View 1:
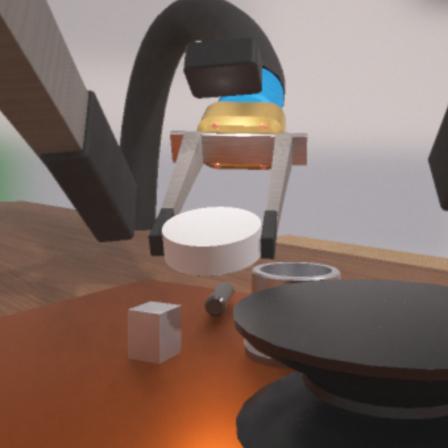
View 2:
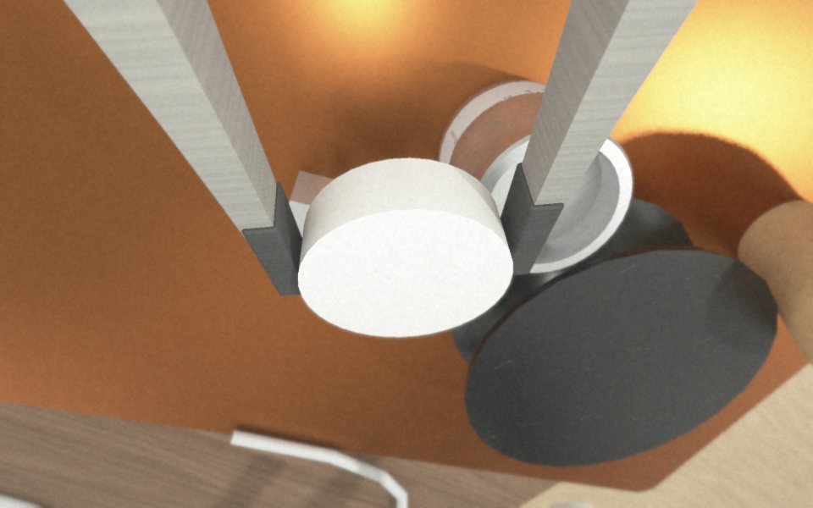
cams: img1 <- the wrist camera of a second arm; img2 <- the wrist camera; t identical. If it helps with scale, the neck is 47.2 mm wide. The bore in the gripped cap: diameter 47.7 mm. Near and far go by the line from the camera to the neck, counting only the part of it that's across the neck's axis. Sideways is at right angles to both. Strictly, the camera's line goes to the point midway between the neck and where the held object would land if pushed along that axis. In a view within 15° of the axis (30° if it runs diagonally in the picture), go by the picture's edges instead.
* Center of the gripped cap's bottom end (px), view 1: (213, 253)
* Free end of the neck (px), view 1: (295, 269)
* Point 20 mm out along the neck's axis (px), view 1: (296, 231)
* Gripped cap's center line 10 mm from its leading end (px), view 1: (212, 236)
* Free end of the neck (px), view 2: (552, 208)
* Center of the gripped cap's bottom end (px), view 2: (402, 235)
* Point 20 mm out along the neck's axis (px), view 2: (583, 245)
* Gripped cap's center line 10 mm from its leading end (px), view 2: (404, 264)
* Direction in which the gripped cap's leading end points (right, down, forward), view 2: [-0.07, -0.77, 0.63]
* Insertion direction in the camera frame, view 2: [-0.09, -0.55, 0.83]
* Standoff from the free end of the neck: 7.6 mm
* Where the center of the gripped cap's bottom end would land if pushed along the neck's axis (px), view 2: (400, 221)
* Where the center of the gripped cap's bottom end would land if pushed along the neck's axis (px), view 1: (213, 267)
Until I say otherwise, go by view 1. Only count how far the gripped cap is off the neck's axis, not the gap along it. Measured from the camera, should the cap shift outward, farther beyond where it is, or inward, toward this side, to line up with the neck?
Inward
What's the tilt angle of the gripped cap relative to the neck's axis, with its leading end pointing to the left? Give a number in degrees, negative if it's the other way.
-3.2
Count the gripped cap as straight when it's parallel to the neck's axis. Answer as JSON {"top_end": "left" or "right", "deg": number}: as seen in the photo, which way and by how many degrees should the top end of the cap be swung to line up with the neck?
{"top_end": "right", "deg": 3.2}
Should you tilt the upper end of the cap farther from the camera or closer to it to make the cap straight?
farther
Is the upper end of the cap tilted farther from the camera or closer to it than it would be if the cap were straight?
closer
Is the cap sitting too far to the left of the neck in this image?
Yes
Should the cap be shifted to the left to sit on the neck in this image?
No
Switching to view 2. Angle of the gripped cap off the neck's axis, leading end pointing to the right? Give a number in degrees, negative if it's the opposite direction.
8.8
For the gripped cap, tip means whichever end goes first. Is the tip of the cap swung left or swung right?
It's swung right.
